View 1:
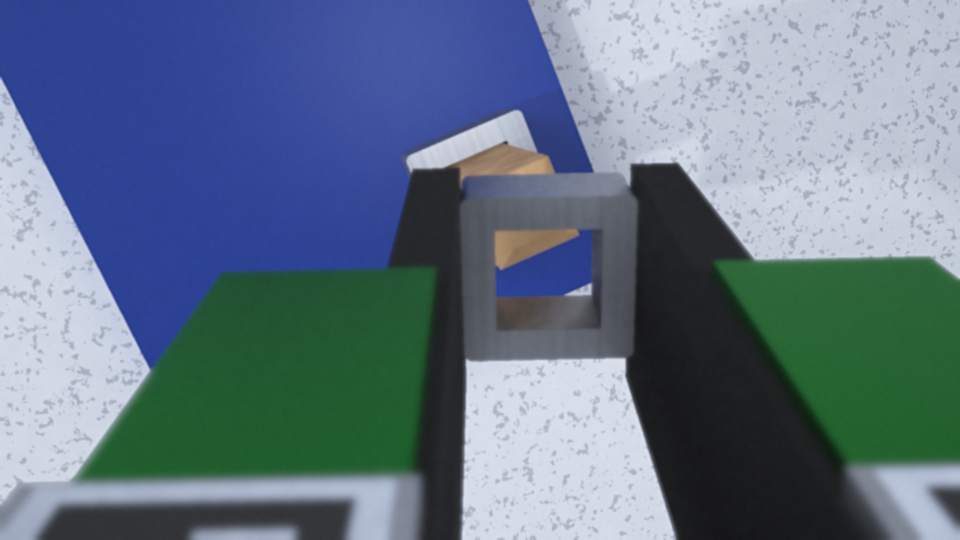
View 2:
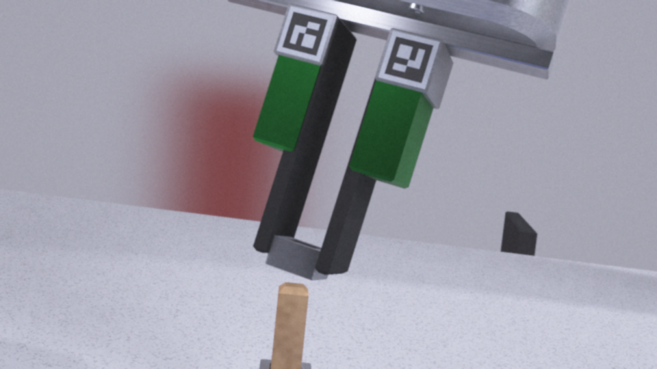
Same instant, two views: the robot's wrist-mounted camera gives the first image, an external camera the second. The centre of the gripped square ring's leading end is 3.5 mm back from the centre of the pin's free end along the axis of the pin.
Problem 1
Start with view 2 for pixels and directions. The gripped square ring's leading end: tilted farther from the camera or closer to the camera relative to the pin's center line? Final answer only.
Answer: closer
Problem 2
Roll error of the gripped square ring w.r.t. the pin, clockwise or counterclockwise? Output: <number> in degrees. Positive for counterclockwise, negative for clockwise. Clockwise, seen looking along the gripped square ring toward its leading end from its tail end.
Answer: -20
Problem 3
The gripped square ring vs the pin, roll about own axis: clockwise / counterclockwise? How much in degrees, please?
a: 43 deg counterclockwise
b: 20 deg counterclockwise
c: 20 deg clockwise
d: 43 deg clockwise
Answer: c
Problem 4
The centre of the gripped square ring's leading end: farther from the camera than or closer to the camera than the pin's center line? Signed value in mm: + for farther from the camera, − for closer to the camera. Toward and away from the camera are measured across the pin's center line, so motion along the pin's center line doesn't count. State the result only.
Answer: +3
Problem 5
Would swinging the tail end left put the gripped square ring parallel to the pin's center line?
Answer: yes
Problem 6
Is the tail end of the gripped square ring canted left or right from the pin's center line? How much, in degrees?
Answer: right, 12 deg
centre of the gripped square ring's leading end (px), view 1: (543, 250)
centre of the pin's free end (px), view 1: (528, 215)
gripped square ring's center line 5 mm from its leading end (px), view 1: (546, 265)
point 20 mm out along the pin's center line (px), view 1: (572, 241)
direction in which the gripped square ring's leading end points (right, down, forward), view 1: [0.00, -0.33, 0.94]
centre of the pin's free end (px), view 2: (294, 284)
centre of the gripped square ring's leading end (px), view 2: (296, 271)
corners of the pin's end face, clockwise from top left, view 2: (285, 281), (302, 283), (302, 287), (285, 286)
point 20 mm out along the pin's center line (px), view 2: (300, 223)
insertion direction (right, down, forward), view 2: [-0.10, 0.99, 0.09]
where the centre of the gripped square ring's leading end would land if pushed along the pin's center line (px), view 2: (295, 282)
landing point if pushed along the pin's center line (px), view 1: (536, 245)
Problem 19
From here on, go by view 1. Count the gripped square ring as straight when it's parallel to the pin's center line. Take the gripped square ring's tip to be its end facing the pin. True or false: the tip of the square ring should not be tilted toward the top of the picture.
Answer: True
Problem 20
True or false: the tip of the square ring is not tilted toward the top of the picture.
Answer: False
